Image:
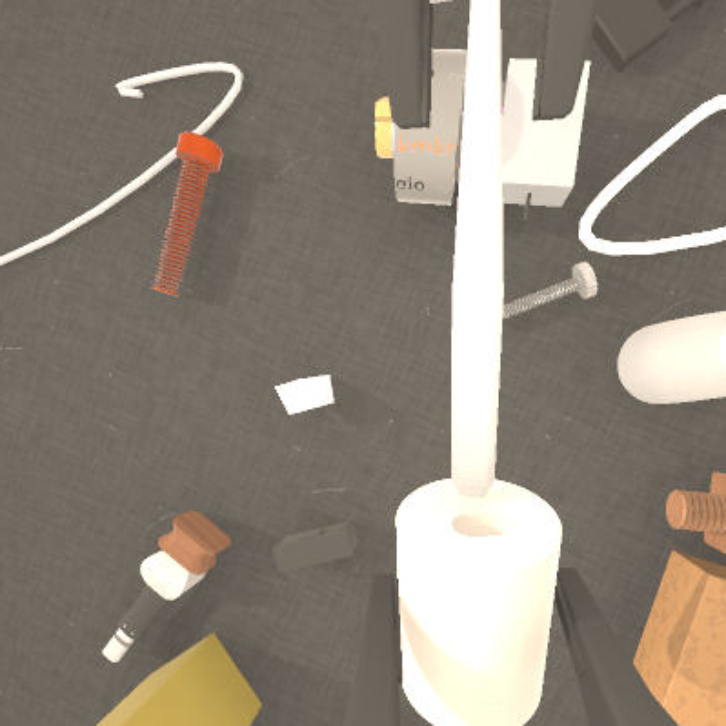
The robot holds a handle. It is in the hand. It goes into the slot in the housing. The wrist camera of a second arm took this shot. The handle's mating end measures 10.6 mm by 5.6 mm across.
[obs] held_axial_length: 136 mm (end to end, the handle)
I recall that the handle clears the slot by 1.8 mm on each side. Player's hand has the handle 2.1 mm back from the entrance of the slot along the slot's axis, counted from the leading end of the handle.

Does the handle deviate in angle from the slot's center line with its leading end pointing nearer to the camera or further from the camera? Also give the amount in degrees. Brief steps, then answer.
If it were straight, the handle would be seen about 59° from end-on
It's seen about 56° from end-on
Its tail end leans 59 - 56 = 3° nearer to the camera, so its leading end points further from the camera
=> 3° further

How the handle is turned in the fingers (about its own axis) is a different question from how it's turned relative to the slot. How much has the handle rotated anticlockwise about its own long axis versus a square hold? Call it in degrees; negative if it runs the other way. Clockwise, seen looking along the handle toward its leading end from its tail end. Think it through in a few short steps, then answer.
Across its leading end, its midline runs from (459, 491) to (484, 494)
Square in the fingers, that would run from (459, 491) to (484, 494)
So it's rolled about 0°
=> 0

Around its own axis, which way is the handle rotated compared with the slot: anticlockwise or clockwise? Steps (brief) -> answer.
Across its leading end, its midline runs from (459, 491) to (484, 494)
Matched to the slot, that would run from (459, 494) to (484, 492)
So it's rolled about 17° clockwise
=> clockwise

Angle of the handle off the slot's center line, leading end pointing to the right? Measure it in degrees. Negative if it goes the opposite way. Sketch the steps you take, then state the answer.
Leading end at (472, 493)
50 mm back along its center line: (477, 290)
If it were straight, that would be at (480, 288)
The difference has a component of 2.9 px to the left
At about 4.86 px/mm, that's 2.9 / 4.86 = 0.6 mm
Its tail end leans asin(0.6 / 50) = 1° that way, so its leading end points to the right
=> +1

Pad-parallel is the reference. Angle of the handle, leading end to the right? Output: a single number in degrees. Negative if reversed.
+1

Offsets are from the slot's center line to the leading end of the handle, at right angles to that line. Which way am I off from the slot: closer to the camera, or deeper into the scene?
Deeper into the scene.

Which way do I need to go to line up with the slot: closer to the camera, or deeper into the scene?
Closer to the camera.

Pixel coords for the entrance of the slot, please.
(482, 524)

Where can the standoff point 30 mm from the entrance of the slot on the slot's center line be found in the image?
(488, 403)

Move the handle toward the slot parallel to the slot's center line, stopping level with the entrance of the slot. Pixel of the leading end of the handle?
(471, 500)
